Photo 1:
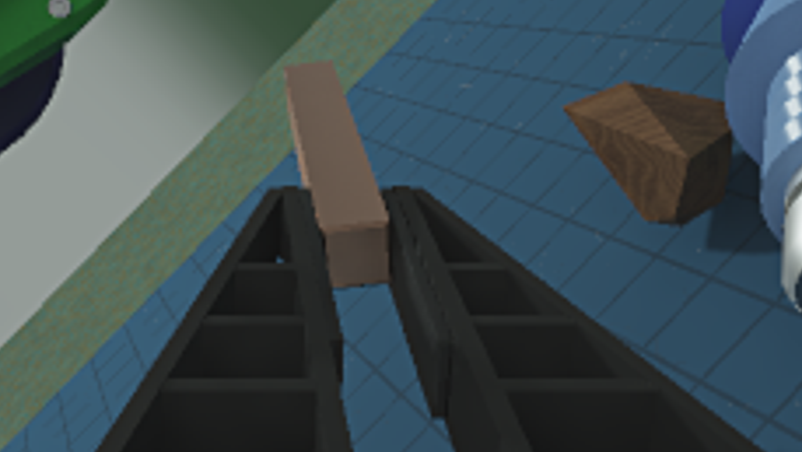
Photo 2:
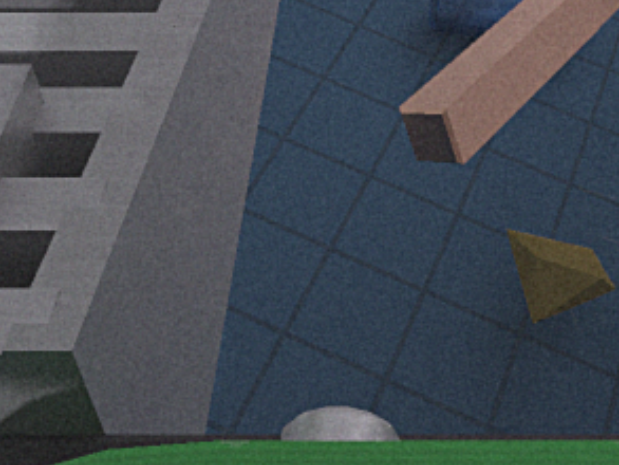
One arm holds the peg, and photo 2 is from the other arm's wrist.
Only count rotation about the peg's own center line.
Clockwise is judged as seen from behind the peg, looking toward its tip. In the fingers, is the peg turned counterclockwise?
yes
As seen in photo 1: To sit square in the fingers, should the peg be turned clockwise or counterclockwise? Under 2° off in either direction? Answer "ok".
clockwise
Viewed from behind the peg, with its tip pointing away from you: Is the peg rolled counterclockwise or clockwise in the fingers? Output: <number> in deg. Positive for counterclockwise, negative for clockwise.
7.0
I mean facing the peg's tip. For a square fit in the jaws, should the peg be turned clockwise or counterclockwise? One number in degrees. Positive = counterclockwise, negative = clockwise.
7.0
